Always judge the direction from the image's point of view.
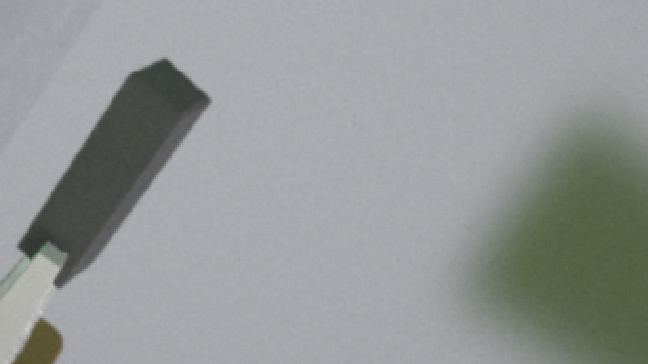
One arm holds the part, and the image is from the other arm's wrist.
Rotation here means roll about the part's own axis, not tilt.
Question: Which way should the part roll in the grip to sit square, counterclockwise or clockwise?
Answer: counterclockwise

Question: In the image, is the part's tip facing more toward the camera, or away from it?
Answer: toward
